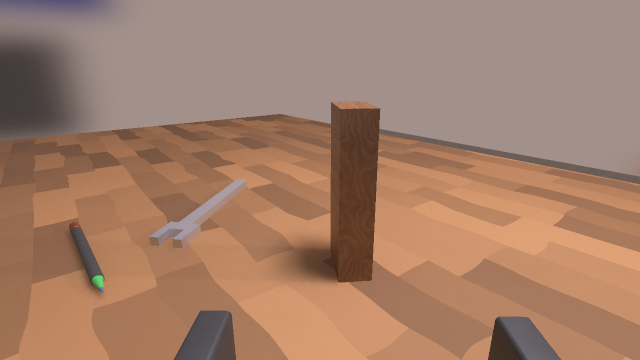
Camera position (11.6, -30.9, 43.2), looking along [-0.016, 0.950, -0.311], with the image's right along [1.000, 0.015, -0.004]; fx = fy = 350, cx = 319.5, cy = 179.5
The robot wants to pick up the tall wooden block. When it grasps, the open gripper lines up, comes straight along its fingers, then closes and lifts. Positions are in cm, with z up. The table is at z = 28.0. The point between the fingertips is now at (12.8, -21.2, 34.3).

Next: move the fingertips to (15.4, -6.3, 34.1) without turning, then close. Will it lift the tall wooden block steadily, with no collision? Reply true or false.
true

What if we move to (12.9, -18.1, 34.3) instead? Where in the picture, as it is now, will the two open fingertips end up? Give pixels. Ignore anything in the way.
(255, 282) and (457, 286)

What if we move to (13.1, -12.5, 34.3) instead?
(278, 226) and (427, 228)

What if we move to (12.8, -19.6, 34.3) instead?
(246, 305) and (468, 309)

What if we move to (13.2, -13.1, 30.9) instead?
(279, 282) and (425, 285)

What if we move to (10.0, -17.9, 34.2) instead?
(192, 282) and (389, 286)

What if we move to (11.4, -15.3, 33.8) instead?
(238, 260) and (407, 262)

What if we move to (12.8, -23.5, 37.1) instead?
(205, 312) and (544, 319)
